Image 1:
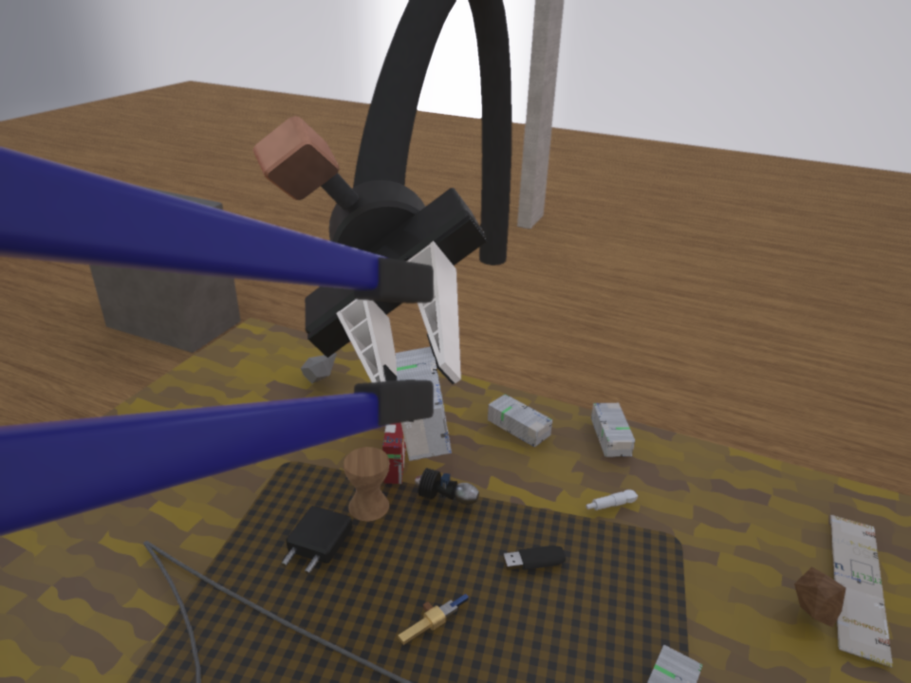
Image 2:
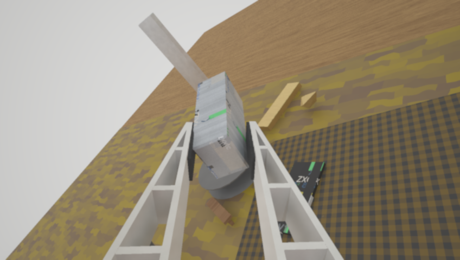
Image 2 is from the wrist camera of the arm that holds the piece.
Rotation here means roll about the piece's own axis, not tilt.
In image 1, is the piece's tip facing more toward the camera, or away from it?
toward

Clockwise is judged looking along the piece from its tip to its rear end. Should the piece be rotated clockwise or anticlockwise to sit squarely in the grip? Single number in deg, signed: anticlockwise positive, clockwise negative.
27.4

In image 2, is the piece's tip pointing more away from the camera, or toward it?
away
